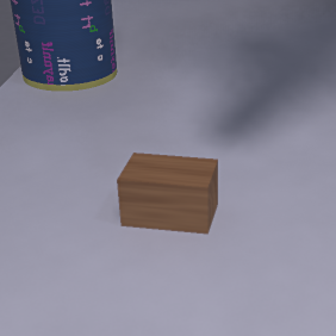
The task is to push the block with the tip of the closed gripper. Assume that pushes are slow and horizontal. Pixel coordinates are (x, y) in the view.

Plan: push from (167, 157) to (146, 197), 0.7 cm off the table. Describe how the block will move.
It slides, and turns counterclockwise by about 25° (seen from above).
